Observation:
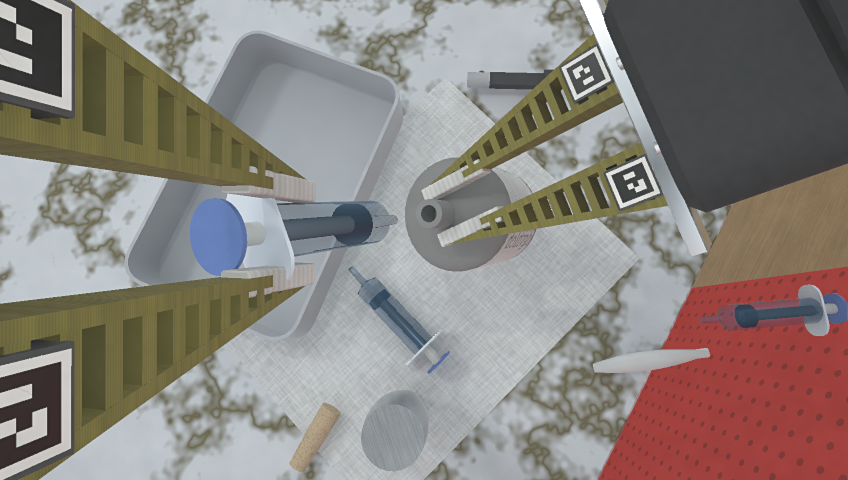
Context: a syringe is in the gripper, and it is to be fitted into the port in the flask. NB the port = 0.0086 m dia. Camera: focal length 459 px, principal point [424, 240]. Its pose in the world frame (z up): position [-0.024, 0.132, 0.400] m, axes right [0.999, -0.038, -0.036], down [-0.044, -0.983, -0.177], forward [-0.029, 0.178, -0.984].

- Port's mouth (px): [428, 213]
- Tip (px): [394, 219]
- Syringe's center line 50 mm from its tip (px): [323, 226]
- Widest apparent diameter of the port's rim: 17 px
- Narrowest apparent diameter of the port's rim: 15 px
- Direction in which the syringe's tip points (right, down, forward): [0.46, -0.09, 0.88]
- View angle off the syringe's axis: 32 degrees
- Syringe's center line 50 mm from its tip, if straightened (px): [324, 219]
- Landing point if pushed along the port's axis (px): [412, 220]
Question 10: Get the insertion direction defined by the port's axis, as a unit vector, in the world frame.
[0.43, 0.17, -0.89]
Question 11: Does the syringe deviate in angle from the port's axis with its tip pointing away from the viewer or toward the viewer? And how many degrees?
0 degrees
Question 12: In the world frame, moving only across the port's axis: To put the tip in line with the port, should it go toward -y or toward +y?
+y
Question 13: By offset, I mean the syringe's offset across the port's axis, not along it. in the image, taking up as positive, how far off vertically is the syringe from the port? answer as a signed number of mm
-3.3 mm
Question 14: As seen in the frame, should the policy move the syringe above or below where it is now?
Above
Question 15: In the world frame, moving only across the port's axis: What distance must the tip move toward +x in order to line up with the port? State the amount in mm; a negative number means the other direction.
8.2
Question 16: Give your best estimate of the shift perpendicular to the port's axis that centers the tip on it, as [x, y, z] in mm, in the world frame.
[8.2, 1.8, 4.4]
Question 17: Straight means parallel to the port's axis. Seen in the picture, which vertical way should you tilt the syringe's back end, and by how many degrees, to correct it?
Up, 3°
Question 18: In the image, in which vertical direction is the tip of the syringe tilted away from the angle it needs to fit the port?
Up
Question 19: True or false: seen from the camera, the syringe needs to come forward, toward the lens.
True
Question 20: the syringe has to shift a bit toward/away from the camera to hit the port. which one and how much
toward, 8.9 mm
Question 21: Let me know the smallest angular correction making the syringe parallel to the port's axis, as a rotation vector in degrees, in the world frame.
[-3, 1, -1]
